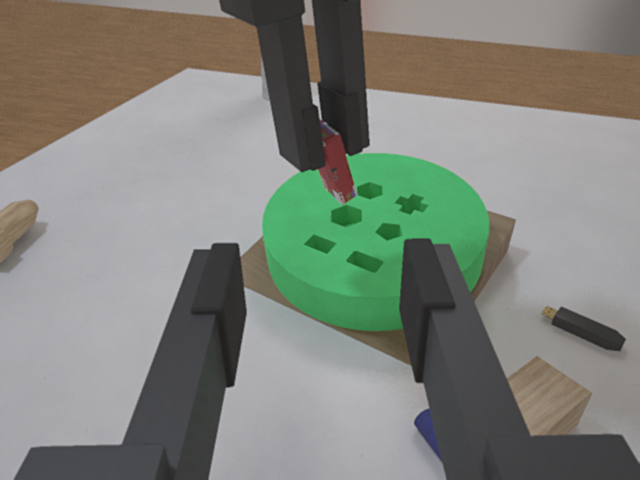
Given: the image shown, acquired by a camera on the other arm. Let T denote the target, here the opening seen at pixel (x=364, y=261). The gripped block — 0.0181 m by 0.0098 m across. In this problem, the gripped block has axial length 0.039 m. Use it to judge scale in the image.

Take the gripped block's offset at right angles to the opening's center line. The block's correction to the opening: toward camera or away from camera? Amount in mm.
Toward camera, 3 mm.
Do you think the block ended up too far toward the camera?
No
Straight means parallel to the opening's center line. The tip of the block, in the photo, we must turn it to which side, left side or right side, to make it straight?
left
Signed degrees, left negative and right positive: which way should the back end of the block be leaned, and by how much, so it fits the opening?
+11°
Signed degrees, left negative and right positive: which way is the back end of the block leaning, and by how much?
-11°
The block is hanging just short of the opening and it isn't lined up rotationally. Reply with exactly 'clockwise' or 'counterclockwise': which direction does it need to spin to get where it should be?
counterclockwise
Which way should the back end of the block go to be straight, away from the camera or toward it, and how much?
Away from the camera, 8 degrees.
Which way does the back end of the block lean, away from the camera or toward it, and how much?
Toward the camera, 8 degrees.
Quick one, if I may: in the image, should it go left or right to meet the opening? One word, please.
right
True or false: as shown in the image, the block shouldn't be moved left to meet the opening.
True
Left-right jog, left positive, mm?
-11 mm
